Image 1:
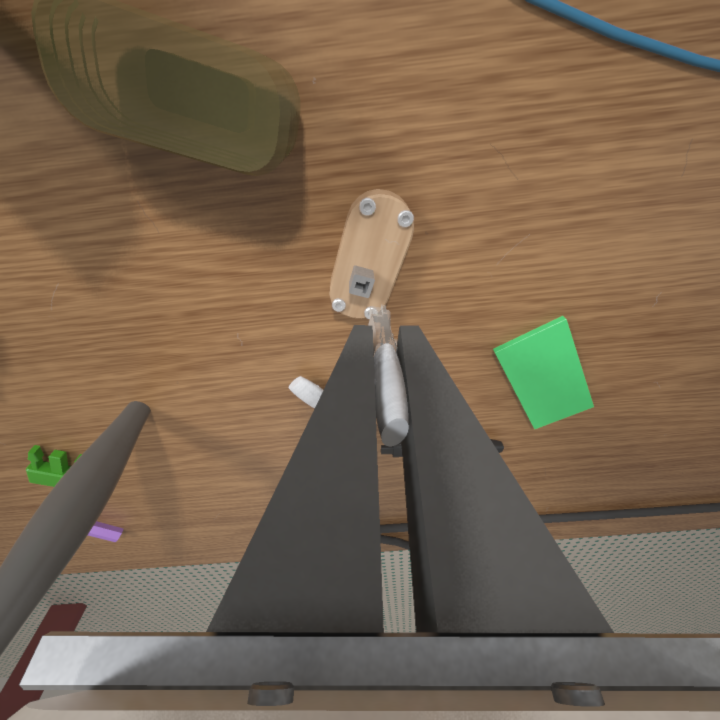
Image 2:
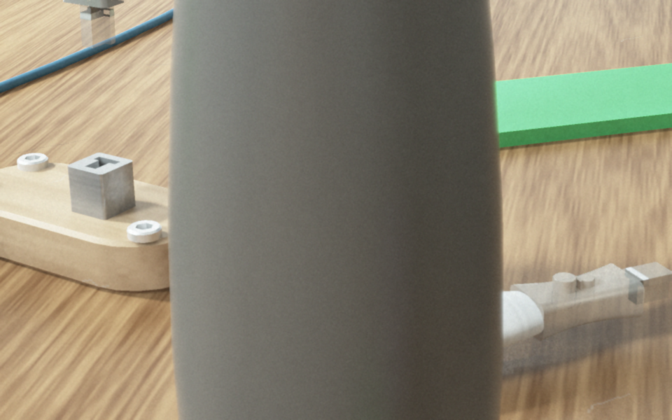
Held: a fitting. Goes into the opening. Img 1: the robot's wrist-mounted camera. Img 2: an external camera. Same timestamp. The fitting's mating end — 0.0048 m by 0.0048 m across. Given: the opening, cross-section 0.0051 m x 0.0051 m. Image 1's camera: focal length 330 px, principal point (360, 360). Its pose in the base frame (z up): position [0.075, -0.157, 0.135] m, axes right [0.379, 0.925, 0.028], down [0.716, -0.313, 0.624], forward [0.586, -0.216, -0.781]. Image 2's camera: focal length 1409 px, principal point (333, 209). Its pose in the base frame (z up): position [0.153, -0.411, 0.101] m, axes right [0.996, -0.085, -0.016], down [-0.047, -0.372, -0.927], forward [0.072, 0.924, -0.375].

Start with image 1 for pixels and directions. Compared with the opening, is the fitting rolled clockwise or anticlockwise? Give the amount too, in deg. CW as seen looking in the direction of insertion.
anticlockwise, 6 deg
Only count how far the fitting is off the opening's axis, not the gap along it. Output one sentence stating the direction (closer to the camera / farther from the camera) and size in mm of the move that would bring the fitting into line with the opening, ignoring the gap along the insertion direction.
Move it 0.7 mm farther from the camera.
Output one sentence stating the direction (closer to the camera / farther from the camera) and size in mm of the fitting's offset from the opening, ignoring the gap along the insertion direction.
The fitting is 0.7 mm closer to the camera.
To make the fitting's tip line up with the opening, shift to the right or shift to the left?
left
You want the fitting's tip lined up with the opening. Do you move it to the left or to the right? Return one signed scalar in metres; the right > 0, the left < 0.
-0.0046
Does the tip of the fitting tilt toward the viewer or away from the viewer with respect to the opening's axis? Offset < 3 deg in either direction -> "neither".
neither
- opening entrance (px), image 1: (361, 286)
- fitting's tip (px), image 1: (376, 309)
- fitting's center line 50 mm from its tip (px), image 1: (393, 427)
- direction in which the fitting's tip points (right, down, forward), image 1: [-0.04, -0.64, 0.77]
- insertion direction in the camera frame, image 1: [-0.03, -0.62, 0.78]
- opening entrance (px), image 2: (100, 163)
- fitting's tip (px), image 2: (95, 44)
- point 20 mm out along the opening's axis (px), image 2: (90, 53)
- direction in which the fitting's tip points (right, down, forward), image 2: [-0.01, 0.93, 0.37]
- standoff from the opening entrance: 0.0203 m
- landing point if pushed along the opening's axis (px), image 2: (104, 154)
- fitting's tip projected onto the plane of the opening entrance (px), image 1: (373, 283)
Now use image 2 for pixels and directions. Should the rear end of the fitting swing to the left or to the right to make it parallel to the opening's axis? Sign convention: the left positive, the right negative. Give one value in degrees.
1
